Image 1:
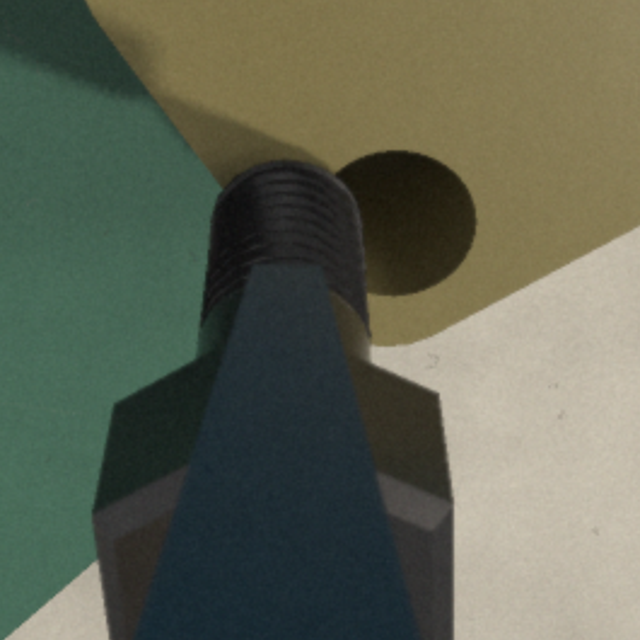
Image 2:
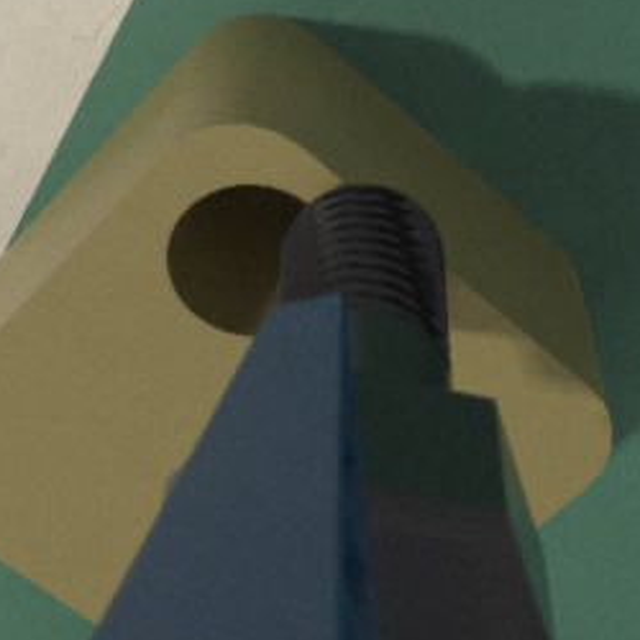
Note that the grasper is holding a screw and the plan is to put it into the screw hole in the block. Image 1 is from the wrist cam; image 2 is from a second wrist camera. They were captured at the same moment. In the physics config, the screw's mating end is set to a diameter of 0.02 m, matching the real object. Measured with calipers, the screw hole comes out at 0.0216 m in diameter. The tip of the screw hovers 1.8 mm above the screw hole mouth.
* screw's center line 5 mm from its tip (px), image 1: [286, 243]
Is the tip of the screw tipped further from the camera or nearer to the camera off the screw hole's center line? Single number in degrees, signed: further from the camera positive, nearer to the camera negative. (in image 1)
0.0
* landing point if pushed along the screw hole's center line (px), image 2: [363, 245]
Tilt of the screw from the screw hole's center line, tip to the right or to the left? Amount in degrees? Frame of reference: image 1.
0.0°
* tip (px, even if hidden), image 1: [287, 224]
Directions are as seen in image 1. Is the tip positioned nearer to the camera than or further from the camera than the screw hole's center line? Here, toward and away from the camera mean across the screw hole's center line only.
nearer
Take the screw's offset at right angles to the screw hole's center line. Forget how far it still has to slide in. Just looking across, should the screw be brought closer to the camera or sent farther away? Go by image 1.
farther away
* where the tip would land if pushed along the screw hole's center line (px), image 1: [287, 218]
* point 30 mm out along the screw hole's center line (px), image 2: [232, 394]
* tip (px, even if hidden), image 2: [363, 252]
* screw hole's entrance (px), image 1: [393, 225]
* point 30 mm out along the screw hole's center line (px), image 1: [407, 350]
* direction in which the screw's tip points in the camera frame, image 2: [0.03, -0.49, 0.87]
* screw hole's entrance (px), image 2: [252, 262]
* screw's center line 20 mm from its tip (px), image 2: [361, 336]
